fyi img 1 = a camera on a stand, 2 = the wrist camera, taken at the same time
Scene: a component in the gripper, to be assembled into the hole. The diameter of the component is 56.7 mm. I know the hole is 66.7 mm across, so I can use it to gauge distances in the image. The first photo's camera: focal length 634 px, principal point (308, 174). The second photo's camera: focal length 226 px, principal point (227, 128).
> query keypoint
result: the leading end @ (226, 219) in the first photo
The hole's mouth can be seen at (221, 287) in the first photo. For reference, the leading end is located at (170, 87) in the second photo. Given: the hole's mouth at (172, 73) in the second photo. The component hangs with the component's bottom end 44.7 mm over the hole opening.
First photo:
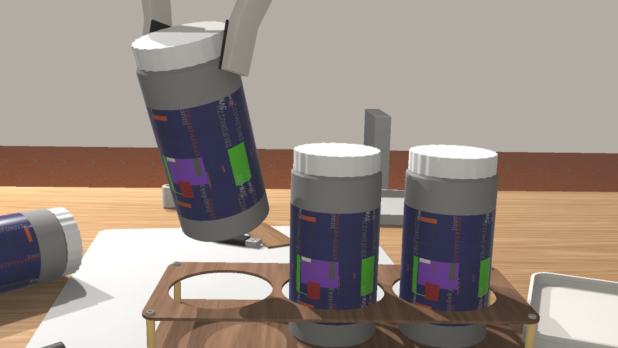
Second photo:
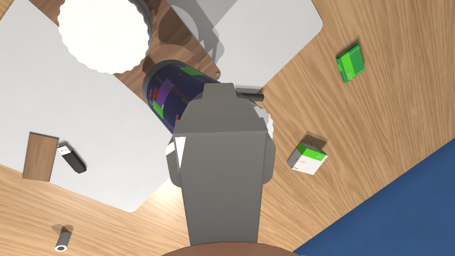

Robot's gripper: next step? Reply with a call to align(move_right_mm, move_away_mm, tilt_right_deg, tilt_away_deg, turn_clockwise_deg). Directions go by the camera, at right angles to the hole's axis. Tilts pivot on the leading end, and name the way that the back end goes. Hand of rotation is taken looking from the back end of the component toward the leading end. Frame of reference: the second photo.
align(5.2, 0.3, -18, -2, 0)
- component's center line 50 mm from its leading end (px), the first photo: (208, 148)
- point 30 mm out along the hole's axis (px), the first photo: (220, 243)
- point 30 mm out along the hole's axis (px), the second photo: (174, 82)
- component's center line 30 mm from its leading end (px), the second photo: (182, 97)
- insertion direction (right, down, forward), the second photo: [-0.27, -0.50, 0.82]
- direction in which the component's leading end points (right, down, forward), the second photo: [-0.56, -0.43, 0.71]
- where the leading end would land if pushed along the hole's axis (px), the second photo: (167, 74)
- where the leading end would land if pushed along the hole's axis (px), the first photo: (226, 285)

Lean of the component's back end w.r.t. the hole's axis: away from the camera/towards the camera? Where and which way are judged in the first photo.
towards
